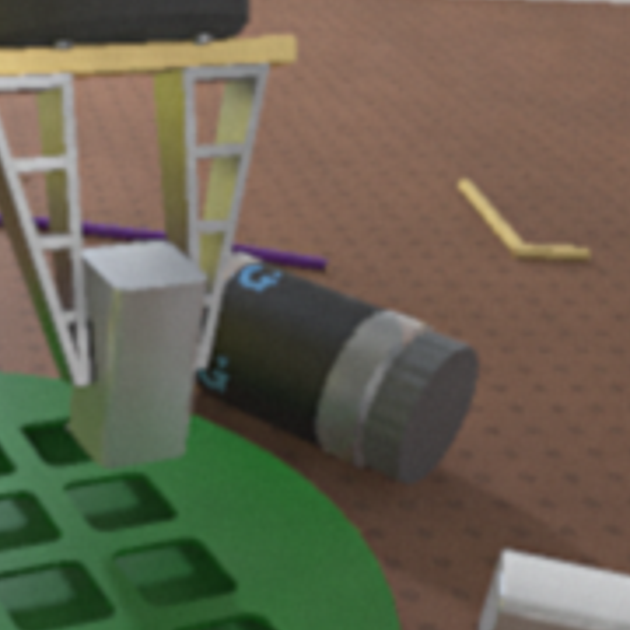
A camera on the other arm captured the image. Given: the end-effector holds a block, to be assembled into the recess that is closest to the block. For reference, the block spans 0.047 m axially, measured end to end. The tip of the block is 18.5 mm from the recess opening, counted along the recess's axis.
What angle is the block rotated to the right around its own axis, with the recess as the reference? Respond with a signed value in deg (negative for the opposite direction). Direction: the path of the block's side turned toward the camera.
0
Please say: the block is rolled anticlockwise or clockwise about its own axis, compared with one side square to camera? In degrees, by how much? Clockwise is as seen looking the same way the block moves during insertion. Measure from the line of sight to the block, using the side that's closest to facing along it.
anticlockwise, 28 deg
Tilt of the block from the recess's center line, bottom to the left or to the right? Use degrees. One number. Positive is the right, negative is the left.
0
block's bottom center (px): (126, 439)
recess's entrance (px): (120, 500)
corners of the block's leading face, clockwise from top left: (64, 423), (148, 410), (189, 455), (101, 470)
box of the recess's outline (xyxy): [58, 469, 183, 534]
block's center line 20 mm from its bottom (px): (133, 368)
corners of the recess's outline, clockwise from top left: (58, 483), (142, 469), (183, 518), (95, 534)
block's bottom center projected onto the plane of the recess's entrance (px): (119, 500)
